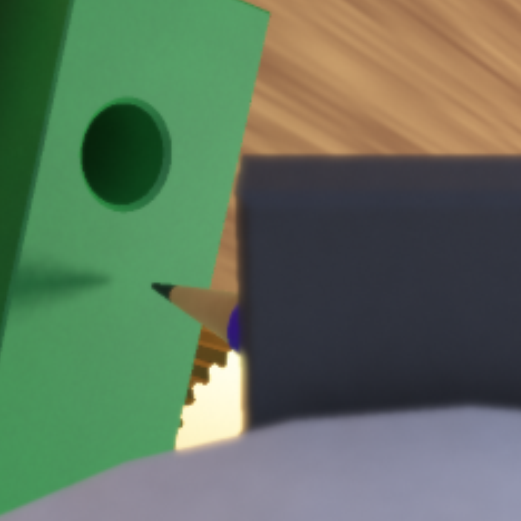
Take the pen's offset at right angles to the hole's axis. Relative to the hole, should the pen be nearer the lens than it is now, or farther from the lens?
Nearer
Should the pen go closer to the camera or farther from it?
Closer
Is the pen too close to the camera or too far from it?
Too far
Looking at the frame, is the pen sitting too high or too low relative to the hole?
Too low
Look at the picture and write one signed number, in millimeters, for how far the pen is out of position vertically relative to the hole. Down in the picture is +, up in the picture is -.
+14.9 mm
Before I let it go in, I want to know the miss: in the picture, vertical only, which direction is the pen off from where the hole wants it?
Down
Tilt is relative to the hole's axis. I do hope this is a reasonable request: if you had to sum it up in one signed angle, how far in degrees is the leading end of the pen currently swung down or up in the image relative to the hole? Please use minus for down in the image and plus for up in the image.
+4.8°
